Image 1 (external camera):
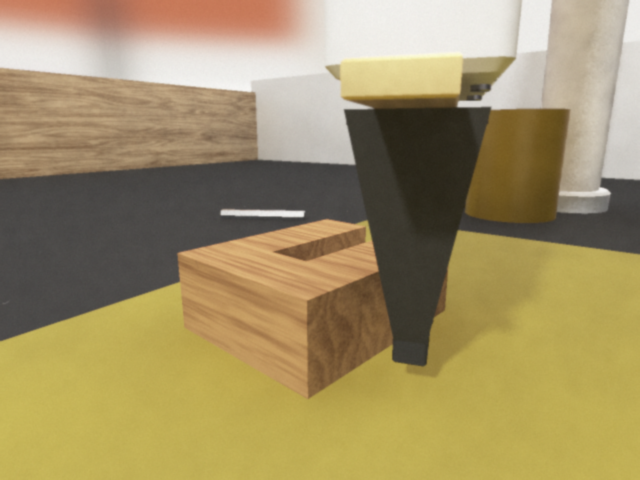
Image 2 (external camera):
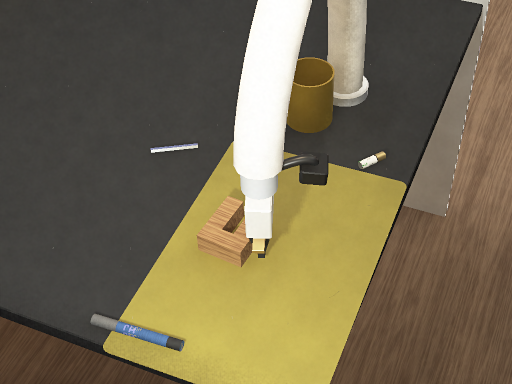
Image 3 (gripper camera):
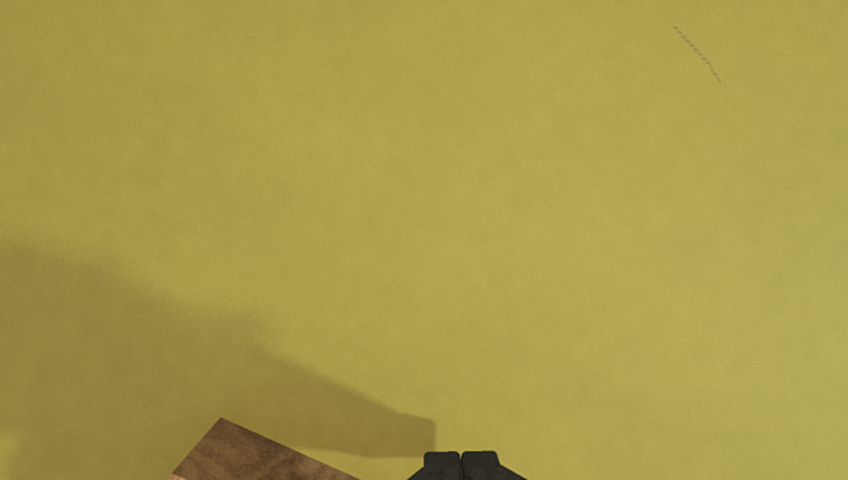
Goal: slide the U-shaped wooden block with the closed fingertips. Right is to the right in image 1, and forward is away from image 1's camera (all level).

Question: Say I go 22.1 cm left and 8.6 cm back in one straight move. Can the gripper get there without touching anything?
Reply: No.
